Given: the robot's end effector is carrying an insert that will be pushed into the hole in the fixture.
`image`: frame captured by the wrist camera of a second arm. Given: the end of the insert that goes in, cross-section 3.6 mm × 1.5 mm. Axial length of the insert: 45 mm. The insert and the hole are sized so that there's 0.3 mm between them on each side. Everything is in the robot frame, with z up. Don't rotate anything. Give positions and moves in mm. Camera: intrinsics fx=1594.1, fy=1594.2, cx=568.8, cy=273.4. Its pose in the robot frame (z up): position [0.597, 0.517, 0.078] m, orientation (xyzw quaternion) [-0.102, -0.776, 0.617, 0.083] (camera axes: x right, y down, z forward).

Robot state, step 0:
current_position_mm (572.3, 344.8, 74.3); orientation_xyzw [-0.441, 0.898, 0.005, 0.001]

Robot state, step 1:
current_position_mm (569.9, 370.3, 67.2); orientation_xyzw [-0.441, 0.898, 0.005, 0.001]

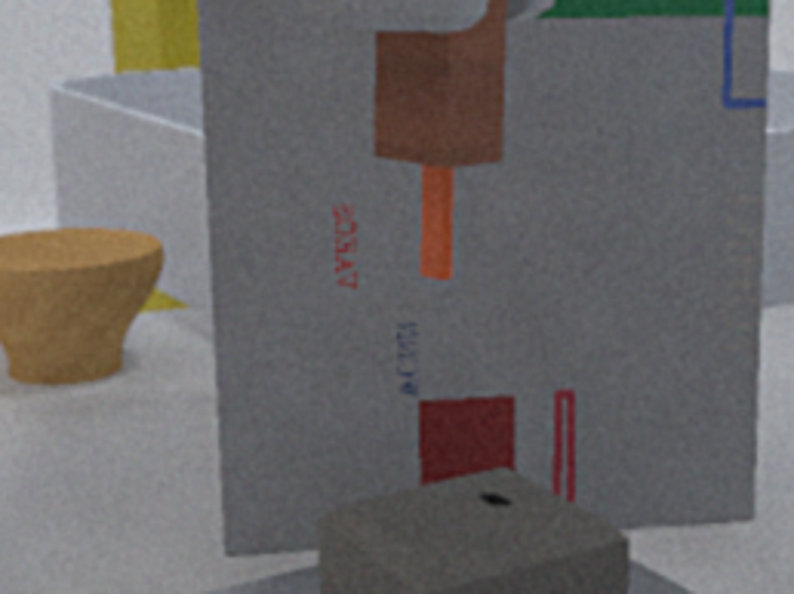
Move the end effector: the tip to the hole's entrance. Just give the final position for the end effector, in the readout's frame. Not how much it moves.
(563.3, 365.6, 42.2)

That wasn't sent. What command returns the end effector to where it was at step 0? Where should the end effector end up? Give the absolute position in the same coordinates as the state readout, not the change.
(572.3, 344.8, 74.3)

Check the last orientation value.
[-0.441, 0.898, 0.005, 0.001]
